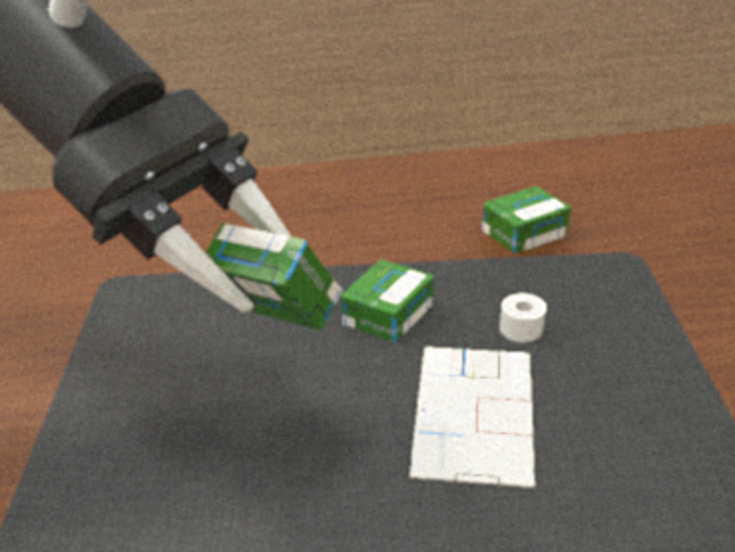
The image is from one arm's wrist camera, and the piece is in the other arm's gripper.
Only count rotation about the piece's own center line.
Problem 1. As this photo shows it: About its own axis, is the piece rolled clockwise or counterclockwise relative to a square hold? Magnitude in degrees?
Counterclockwise, 28.3°
